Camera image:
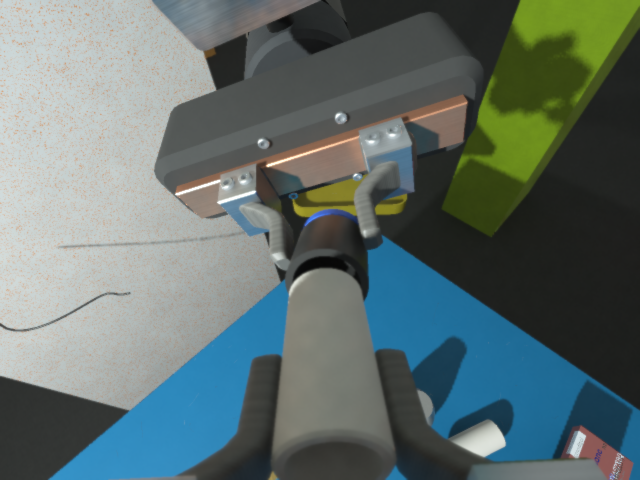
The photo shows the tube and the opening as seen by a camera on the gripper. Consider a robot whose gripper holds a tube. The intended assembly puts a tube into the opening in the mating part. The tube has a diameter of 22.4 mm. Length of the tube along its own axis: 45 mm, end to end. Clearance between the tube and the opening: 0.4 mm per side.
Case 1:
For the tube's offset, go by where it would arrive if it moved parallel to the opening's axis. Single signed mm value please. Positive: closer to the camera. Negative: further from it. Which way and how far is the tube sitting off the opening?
1.9

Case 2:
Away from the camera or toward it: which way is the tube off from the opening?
toward

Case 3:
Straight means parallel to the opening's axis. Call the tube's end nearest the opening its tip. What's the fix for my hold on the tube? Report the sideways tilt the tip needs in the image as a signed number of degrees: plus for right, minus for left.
8°
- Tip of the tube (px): (325,298)
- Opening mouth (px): (326,285)
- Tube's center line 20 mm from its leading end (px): (328,351)
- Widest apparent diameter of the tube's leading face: 73 px
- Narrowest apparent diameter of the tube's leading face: 56 px
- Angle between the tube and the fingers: 0 degrees
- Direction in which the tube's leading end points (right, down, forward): [-0.02, -0.49, 0.87]
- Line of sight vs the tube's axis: 41 degrees
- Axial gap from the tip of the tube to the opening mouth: 9.0 mm
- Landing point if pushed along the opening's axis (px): (328,280)
